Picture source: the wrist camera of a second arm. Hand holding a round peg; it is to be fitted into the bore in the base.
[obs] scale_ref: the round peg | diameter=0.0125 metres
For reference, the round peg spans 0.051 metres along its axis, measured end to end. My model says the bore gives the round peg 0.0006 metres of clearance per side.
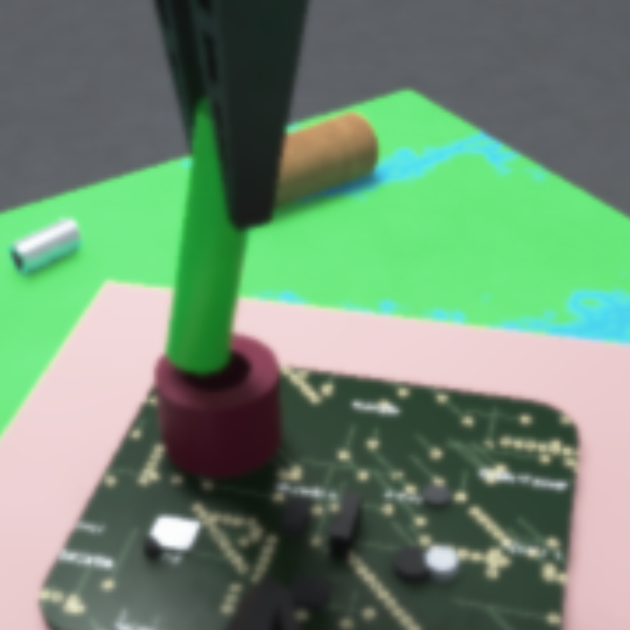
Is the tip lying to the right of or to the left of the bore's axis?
Left
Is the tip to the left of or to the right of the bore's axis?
Left
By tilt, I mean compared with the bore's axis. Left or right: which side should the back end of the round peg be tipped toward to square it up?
Left
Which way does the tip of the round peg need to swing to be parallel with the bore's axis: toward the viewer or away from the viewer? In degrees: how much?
1 degree toward
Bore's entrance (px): (216, 369)
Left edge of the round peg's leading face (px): (164, 349)
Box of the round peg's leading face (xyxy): [164, 332, 228, 372]
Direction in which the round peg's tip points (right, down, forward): [-0.14, 0.80, 0.58]
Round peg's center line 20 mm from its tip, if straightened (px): (188, 264)
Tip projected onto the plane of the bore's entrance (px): (197, 364)
